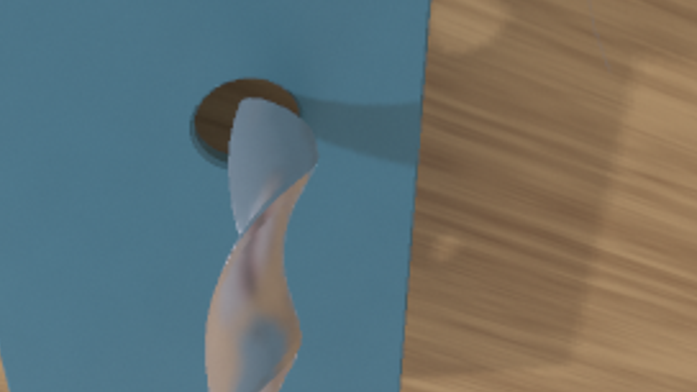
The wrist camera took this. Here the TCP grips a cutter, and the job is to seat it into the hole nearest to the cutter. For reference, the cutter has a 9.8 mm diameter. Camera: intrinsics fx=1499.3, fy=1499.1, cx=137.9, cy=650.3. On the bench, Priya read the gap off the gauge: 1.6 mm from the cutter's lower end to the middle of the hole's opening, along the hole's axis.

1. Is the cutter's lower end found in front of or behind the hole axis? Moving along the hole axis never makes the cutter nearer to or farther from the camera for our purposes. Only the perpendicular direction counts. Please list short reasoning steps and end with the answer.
Leading end at [277, 122], hole at [246, 126]
Gap along the axis ≈ 1.6 mm
Pushed straight in, it lands at [276, 112]
Its miss has a component of 9.4 px toward the viewer
Scale that way ≈ 7.32 px/mm
Offset = 9.4 / 7.32 = 1.3 mm
Answer: in front
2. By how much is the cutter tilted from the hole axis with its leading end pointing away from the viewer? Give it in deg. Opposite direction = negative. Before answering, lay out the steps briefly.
If it were straight, the cutter would be seen about 40° from end-on
It's seen about 45° from end-on
Its tail end leans 45 - 40 = 5° away from the viewer, so its leading end points toward the viewer
Answer: -5
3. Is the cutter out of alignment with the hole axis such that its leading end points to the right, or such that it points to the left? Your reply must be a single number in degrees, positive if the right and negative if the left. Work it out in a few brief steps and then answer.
Leading end at [277, 122]
30 mm back along its center line: [252, 342]
If it were straight, that would be at [297, 324]
The difference has a component of 45.7 px to the left
At about 9.99 px/mm, that's 45.7 / 9.99 = 4.6 mm
Its tail end leans asin(4.6 / 30) = 9° that way, so its leading end points to the right
Answer: +9
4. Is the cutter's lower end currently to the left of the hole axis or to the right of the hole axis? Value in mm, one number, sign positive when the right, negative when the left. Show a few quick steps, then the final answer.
Leading end at [277, 122], hole at [246, 126]
Gap along the axis ≈ 1.6 mm
Pushed straight in, it lands at [276, 112]
Its miss has a component of 30.6 px to the right
Scale that way ≈ 9.06 px/mm
Offset = 30.6 / 9.06 = 3.4 mm
Answer: +3.4
